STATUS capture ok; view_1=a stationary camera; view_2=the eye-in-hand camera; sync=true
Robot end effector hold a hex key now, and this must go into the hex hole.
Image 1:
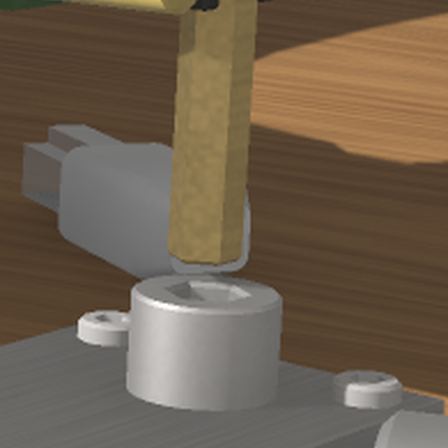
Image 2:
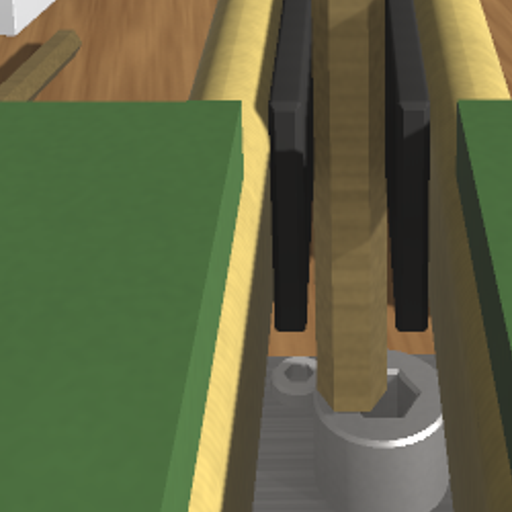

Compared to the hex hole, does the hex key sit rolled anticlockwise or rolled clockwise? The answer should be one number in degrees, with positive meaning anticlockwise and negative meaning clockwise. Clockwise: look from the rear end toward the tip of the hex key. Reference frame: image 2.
-1

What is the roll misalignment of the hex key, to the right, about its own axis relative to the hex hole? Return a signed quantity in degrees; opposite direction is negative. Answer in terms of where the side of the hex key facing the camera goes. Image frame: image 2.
-1

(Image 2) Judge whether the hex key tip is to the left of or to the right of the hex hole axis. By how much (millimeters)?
left, 3.1 mm

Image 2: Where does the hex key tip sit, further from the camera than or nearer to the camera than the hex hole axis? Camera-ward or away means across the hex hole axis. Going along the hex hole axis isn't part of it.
nearer

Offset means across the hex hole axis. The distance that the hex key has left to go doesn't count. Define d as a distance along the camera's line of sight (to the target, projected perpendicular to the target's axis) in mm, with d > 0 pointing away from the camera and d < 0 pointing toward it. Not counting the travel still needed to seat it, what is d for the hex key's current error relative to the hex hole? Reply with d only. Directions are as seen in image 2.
-2.9

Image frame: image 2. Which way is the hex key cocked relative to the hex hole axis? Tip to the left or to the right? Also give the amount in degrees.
0 degrees
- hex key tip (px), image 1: [204, 258]
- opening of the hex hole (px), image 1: [207, 291]
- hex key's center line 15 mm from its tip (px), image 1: [213, 105]
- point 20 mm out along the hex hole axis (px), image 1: [219, 84]
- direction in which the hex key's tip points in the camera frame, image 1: [-0.06, 0.98, 0.19]
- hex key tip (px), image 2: [352, 393]
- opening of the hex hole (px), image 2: [381, 392]
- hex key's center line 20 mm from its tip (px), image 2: [350, 217]
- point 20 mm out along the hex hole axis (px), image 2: [380, 221]
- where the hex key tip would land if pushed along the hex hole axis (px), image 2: [352, 411]
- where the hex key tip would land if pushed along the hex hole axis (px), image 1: [202, 281]
